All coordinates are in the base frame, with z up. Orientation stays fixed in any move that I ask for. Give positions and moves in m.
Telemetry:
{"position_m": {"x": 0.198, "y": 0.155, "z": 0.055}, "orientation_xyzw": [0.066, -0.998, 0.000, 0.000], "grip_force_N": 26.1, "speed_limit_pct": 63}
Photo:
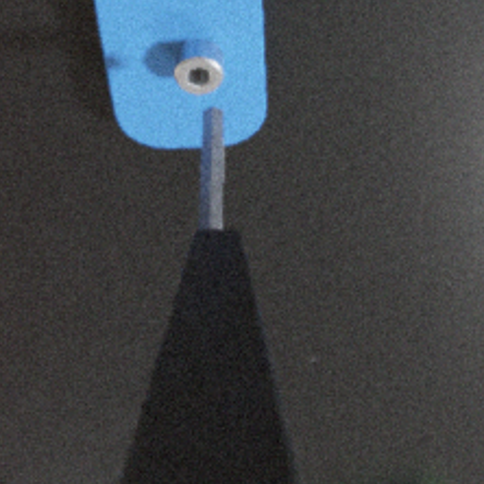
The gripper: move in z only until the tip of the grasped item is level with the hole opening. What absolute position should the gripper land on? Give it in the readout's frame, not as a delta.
{"x": 0.198, "y": 0.155, "z": 0.045}
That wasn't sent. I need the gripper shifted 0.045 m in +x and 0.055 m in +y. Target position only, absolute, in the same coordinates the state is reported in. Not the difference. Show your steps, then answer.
Now at {"x": 0.198, "y": 0.155, "z": 0.055}
Move by {"x": 0.045, "y": 0.055, "z": 0.000}
x: 0.198 + 0.045 = 0.243
y: 0.155 + 0.055 = 0.210
z: 0.055 + 0.000 = 0.055
Answer: {"x": 0.243, "y": 0.210, "z": 0.055}
